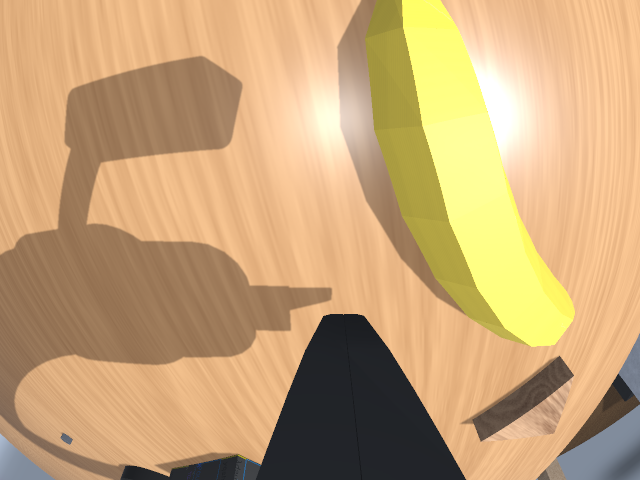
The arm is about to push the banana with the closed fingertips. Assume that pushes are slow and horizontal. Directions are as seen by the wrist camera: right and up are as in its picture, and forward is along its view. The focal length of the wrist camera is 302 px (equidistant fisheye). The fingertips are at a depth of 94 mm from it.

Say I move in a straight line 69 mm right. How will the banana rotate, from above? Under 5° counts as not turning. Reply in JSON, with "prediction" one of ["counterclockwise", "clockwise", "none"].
{"prediction": "counterclockwise"}

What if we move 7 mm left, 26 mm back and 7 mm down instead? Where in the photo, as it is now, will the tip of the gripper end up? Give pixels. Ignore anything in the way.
(322, 374)
